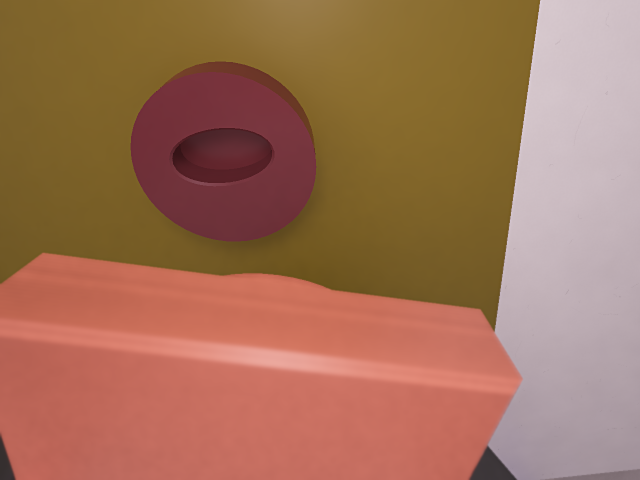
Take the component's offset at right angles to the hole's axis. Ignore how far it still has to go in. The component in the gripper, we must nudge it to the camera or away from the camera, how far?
Away from the camera, 12.2 mm.
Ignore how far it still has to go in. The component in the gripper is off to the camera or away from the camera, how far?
To the camera, 12.2 mm.
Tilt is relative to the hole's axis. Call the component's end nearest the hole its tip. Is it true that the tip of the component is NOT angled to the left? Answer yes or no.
yes
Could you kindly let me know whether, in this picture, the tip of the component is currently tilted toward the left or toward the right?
The tip is tilted toward the right.
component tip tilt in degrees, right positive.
5.4
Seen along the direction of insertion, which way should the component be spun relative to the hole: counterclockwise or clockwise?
It should be spun counterclockwise.
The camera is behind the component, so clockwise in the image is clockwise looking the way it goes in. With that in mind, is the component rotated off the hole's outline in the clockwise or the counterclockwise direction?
It's rotated off in the clockwise direction.
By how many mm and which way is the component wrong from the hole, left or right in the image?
21.7 mm right
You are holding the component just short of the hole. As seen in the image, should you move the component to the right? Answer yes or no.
No
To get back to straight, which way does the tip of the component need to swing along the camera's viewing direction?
Toward the camera
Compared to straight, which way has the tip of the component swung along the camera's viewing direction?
Away from the camera
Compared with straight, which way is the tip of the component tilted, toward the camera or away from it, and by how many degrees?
Away from the camera, 7.8°
